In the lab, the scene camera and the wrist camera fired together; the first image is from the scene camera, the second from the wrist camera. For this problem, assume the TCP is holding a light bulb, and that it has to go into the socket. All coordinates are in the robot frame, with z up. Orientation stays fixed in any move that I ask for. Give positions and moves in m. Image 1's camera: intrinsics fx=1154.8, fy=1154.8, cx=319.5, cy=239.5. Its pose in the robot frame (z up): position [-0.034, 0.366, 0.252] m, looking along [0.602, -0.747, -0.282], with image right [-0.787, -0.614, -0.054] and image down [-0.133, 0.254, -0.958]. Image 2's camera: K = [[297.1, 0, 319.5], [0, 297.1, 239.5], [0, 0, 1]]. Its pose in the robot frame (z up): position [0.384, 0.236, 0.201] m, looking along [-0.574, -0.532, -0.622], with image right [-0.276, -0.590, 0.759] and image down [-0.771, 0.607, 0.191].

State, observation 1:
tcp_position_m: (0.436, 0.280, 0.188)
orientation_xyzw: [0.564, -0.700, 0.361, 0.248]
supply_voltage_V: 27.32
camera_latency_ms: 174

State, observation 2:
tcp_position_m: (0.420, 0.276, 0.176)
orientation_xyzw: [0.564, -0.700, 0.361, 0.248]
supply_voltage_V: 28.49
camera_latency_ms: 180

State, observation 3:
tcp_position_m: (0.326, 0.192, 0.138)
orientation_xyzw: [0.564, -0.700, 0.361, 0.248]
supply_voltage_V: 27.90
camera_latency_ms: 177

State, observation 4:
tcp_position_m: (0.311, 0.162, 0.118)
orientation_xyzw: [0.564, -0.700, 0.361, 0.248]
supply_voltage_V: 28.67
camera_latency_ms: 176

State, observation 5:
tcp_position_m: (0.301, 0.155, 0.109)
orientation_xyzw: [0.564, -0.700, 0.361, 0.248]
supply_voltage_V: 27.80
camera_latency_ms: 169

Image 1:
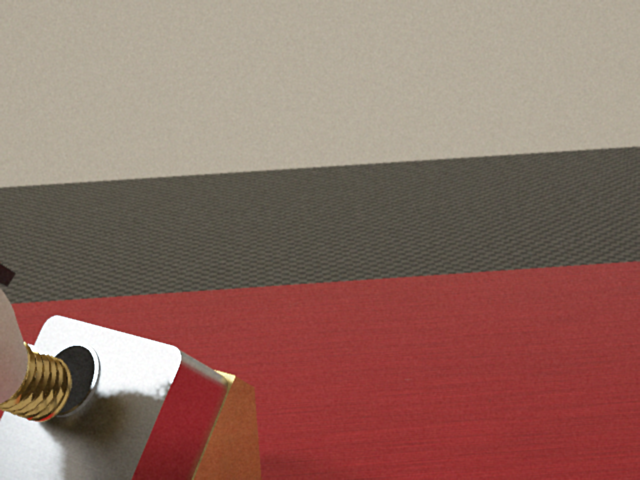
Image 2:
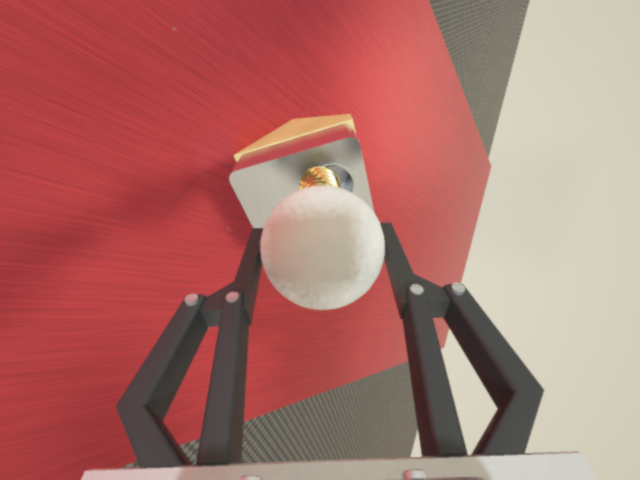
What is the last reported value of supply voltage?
27.80 V

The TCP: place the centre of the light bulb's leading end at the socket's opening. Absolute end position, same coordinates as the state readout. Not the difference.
(0.296, 0.149, 0.113)

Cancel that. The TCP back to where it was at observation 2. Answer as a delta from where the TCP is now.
(0.119, 0.121, 0.067)
